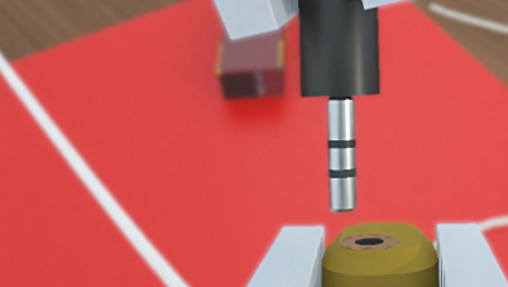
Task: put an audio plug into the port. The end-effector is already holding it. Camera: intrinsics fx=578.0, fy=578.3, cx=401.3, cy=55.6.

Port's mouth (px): (369, 241)
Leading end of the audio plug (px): (343, 210)
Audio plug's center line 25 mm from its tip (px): (338, 6)
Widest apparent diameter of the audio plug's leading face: 20 px
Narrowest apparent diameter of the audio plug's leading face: 4 px
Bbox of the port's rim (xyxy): [354, 238, 383, 245]
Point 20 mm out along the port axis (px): (367, 87)
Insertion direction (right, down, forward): [0.02, 1.00, -0.06]
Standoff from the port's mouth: 5.0 mm
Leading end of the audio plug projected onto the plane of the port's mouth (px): (343, 252)

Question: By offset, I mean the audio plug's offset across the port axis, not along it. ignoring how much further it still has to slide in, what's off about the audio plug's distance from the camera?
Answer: it's too close

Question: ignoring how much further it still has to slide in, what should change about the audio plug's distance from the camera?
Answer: make it farther

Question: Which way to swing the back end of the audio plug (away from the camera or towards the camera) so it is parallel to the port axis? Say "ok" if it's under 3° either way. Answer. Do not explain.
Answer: ok
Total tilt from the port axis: 1°
